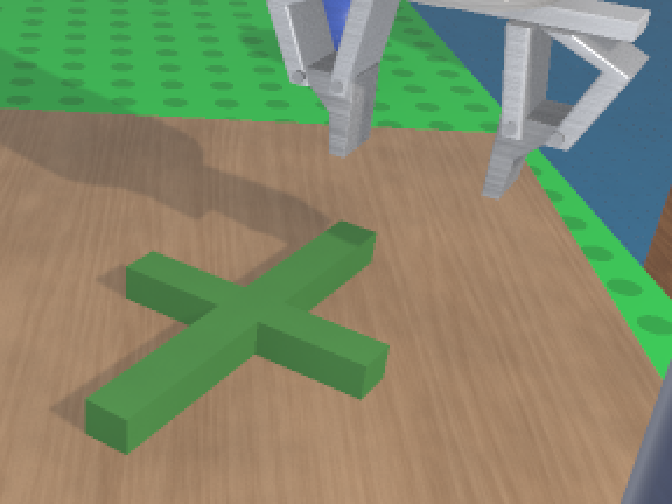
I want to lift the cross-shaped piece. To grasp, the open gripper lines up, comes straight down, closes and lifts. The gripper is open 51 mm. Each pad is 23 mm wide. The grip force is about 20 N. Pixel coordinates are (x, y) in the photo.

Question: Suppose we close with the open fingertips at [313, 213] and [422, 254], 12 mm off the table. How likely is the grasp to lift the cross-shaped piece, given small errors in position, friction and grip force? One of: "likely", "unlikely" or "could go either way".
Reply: could go either way
